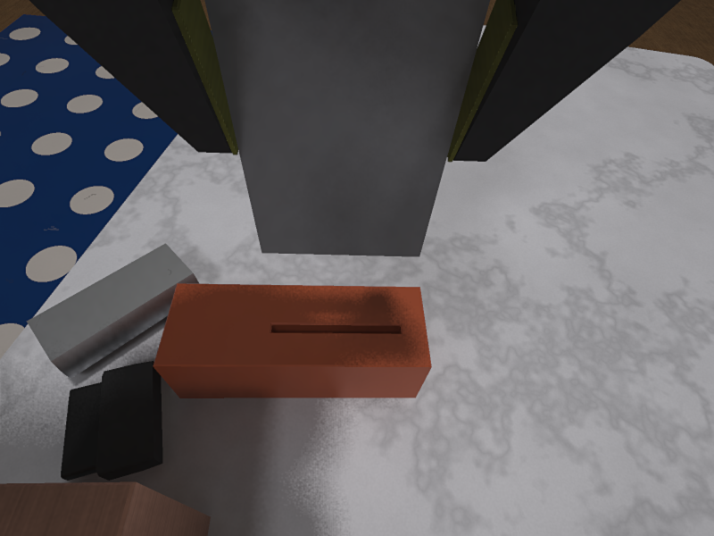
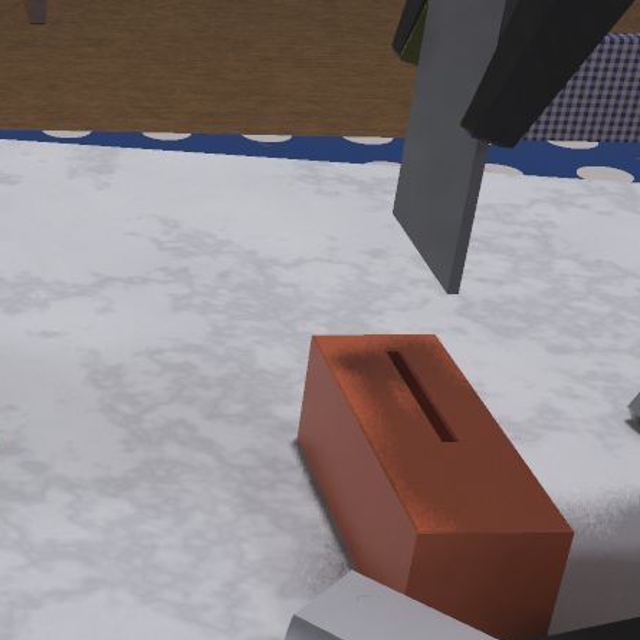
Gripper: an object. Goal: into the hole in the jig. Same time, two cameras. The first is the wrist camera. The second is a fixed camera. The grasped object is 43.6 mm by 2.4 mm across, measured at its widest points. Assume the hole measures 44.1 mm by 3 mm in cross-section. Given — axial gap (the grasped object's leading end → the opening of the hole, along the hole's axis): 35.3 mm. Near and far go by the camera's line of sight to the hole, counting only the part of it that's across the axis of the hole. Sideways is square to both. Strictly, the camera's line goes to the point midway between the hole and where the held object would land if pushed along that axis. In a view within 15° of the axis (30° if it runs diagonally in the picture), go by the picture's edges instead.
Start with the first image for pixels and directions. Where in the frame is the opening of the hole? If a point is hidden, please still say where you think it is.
[336, 328]
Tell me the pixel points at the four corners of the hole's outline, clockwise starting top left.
[271, 323], [400, 325], [401, 332], [271, 331]
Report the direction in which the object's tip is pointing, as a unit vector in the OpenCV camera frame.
[-0.04, 0.60, 0.80]
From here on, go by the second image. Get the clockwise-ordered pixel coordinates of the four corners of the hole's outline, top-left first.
[386, 349], [398, 349], [456, 440], [442, 440]
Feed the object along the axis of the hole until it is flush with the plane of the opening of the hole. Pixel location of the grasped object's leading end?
[397, 391]
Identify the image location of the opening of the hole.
[419, 392]
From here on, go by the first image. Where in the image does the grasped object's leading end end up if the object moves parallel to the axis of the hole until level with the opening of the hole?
[337, 315]
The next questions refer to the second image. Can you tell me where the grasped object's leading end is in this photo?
[423, 252]
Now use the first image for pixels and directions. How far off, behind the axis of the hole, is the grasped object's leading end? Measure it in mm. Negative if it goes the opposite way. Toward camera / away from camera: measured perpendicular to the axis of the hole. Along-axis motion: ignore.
+4.9
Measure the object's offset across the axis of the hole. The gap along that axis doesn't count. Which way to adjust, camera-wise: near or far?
Near.
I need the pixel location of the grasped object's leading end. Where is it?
[341, 252]
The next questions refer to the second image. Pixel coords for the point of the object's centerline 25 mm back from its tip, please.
[443, 143]
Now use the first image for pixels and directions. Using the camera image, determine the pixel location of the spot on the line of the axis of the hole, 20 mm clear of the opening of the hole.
[338, 296]
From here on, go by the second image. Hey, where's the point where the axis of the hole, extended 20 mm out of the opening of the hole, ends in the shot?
[434, 315]
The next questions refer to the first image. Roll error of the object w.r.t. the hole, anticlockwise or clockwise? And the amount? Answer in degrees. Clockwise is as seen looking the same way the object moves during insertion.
1° clockwise
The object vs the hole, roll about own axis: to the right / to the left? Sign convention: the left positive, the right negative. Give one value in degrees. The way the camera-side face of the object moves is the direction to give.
+1
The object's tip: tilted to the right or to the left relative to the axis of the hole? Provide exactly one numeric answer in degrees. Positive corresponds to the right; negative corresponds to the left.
+1
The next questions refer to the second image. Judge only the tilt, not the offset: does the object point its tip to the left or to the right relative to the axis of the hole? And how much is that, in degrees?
0°
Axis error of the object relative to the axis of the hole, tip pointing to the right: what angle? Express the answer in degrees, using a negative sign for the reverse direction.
0
